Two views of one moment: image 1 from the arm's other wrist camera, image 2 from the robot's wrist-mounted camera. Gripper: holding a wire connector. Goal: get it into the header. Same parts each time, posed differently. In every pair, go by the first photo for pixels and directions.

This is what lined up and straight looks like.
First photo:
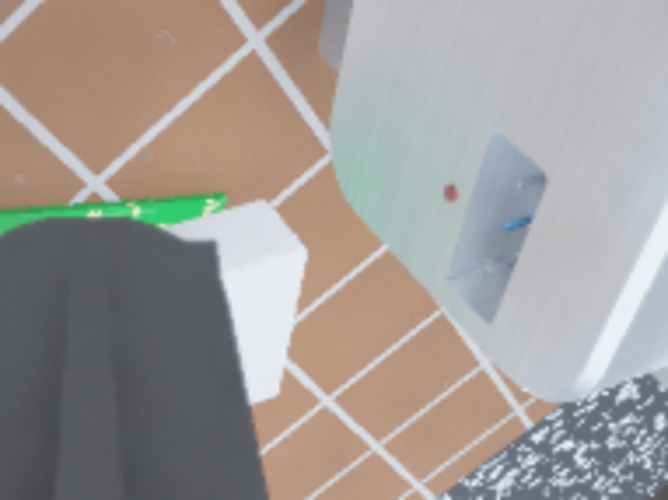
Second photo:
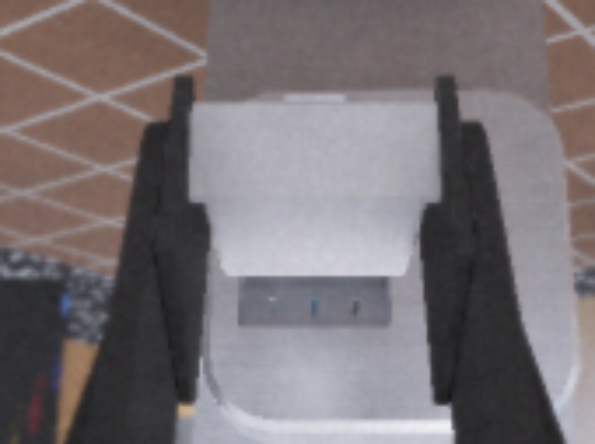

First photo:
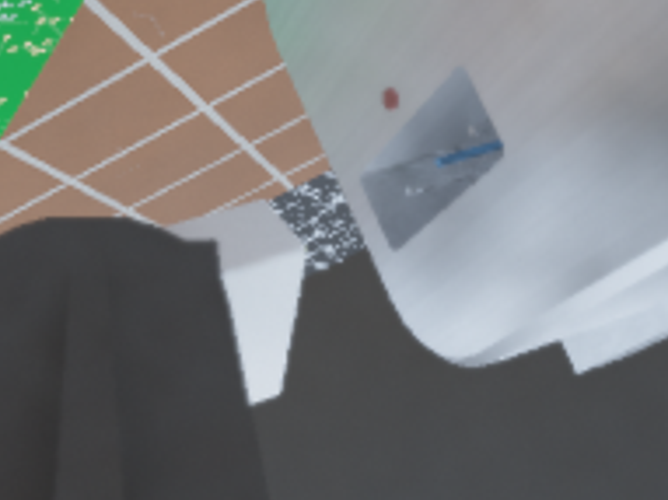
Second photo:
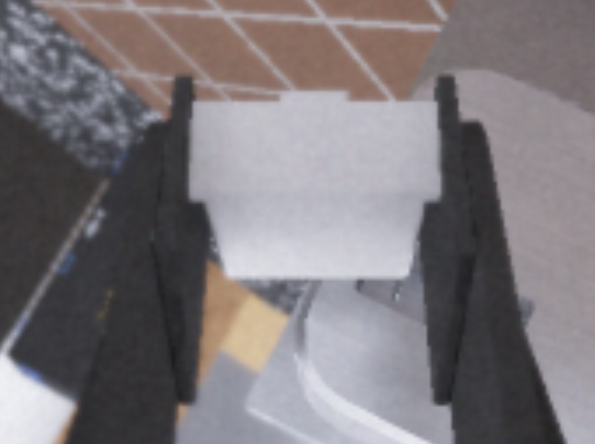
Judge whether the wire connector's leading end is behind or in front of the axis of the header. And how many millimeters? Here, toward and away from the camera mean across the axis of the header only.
14 mm behind

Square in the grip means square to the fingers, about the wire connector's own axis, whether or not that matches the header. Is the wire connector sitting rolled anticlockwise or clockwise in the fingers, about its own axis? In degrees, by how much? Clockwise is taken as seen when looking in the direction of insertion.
0°
